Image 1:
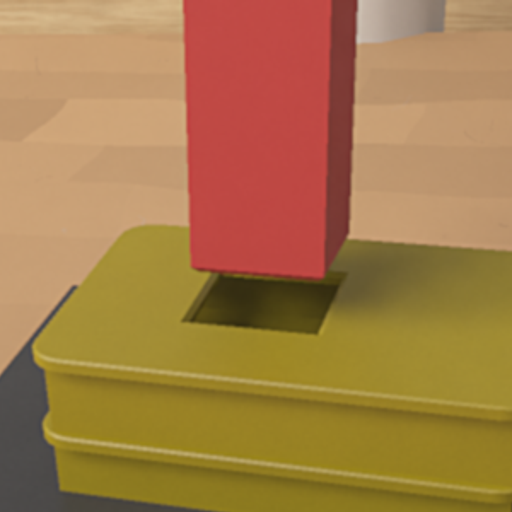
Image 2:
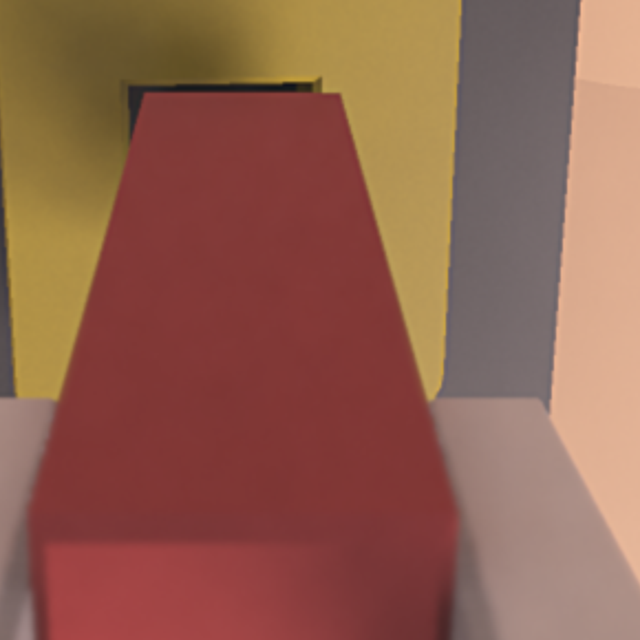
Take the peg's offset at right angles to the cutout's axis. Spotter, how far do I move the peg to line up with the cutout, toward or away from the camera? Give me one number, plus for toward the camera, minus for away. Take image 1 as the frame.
-2.3 mm

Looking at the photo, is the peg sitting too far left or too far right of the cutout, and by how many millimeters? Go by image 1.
Too far right, 1.1 mm

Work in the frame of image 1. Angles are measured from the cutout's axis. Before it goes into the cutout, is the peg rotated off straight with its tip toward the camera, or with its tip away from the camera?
It's rotated with its tip toward the camera.

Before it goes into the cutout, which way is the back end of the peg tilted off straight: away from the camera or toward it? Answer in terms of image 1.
The back end is tilted 5° away from the camera.
